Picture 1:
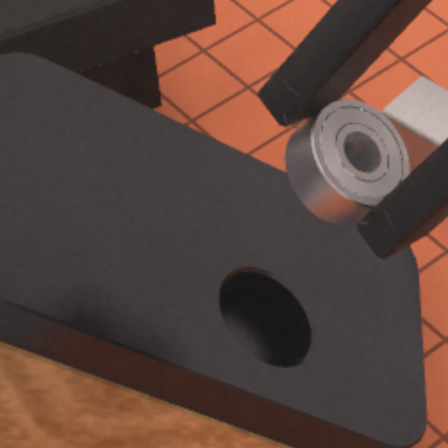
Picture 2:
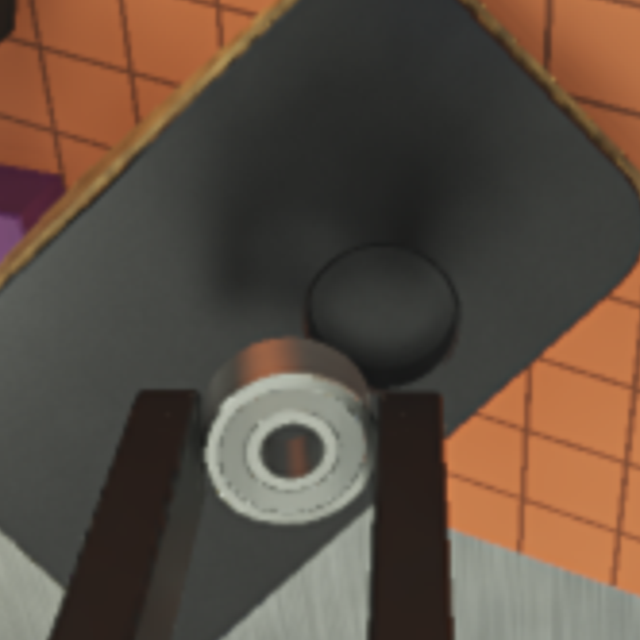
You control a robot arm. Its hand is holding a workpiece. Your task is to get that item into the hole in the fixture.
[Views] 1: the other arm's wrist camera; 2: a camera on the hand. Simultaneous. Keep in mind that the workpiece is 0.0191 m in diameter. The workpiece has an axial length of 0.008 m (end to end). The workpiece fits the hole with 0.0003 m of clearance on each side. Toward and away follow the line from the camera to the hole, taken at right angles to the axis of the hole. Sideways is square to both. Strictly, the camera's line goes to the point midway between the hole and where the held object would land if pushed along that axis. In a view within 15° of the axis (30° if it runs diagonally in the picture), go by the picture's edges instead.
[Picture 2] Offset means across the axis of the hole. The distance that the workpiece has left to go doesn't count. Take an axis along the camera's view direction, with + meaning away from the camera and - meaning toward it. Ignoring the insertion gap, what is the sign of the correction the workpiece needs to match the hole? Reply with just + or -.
-
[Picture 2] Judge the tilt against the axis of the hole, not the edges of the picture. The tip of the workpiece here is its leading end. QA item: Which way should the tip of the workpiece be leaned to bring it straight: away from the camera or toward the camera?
The tip should be leaned 9° away from the camera.
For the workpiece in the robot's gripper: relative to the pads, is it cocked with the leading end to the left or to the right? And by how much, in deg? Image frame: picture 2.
8° left
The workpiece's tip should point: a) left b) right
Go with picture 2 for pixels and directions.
b
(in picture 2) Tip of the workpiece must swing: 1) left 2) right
2
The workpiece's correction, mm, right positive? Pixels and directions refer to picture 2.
10.2 mm
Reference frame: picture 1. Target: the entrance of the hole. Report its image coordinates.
[268, 316]
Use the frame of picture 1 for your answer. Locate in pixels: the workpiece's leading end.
[334, 172]
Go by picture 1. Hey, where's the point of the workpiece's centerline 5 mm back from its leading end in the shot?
[351, 160]
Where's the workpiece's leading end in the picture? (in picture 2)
[286, 412]
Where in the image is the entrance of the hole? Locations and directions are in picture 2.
[381, 319]
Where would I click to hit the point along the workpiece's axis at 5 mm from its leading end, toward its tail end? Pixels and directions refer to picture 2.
[290, 435]
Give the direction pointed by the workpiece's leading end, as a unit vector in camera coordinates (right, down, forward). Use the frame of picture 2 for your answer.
[-0.12, -0.41, 0.90]
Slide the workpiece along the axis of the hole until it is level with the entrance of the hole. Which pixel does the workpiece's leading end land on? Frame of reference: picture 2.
[303, 324]
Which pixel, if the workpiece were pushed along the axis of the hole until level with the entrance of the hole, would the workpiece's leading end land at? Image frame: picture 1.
[232, 271]
